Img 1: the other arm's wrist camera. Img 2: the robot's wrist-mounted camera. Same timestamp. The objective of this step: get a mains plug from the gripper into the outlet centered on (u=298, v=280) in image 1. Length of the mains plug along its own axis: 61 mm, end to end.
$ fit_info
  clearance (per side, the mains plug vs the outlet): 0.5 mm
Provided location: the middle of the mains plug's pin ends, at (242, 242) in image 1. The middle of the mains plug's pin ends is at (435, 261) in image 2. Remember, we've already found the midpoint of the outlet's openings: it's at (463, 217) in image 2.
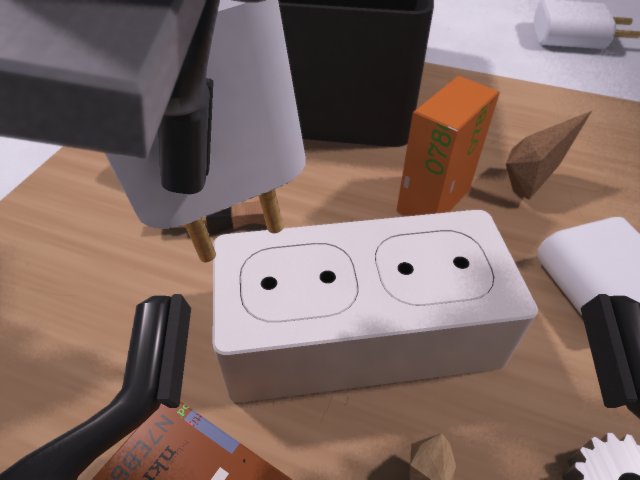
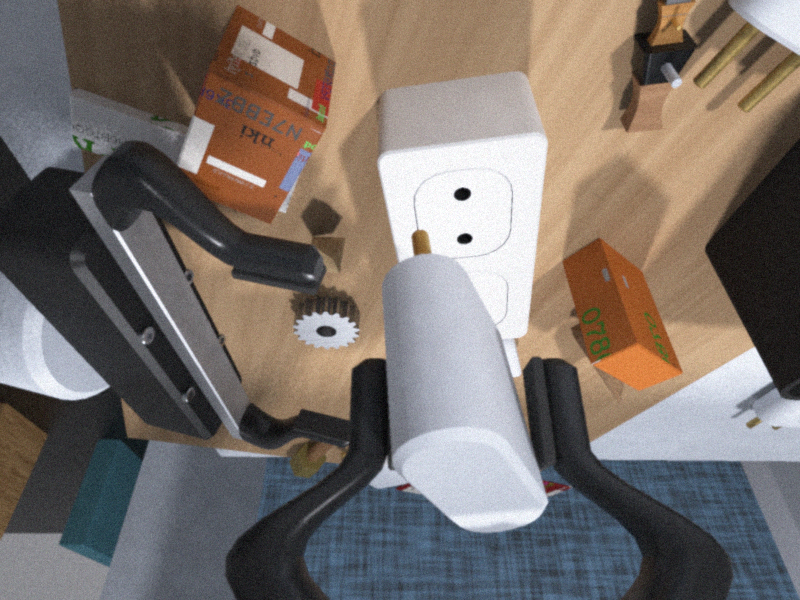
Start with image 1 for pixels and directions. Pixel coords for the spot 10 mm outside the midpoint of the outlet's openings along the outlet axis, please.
(297, 260)
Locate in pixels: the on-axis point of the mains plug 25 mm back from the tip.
(217, 165)
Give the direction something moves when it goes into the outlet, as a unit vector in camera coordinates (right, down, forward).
[-0.01, 0.66, 0.75]
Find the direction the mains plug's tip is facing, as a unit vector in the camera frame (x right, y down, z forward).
[0.12, 0.70, 0.70]
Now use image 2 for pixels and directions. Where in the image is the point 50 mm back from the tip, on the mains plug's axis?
(467, 435)
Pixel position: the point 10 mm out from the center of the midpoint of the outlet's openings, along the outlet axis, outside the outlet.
(466, 240)
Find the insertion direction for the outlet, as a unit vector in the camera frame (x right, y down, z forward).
[0.00, -0.79, 0.61]
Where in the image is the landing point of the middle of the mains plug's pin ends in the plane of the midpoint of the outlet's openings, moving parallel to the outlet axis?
(430, 184)
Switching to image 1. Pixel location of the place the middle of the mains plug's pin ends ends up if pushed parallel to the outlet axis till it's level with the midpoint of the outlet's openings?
(253, 309)
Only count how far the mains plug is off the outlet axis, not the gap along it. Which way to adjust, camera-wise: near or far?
Far.
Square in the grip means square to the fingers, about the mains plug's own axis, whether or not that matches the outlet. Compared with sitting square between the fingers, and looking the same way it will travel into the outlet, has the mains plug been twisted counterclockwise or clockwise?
counterclockwise
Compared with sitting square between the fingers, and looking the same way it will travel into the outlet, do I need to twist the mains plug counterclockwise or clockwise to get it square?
clockwise
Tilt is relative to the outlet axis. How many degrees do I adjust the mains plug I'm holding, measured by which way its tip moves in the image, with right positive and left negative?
-7°
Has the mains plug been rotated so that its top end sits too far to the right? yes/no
no
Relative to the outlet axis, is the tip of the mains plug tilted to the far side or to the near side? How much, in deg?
Near side, 5°
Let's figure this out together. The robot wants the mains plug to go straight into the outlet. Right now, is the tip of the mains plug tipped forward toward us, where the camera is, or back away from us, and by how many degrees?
Forward toward us, 5 degrees.
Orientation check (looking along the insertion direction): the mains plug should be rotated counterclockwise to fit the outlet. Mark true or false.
False
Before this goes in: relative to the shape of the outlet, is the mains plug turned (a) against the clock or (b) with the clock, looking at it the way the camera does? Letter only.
a
